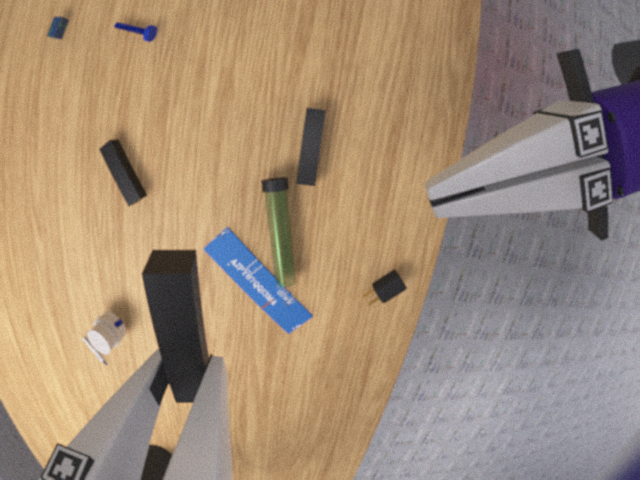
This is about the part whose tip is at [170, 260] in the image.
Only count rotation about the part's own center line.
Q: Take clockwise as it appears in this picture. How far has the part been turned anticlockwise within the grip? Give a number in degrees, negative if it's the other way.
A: 14

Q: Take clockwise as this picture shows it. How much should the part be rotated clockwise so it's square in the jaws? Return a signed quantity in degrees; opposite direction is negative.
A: 14

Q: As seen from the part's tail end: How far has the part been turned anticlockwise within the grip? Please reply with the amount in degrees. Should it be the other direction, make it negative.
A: -14
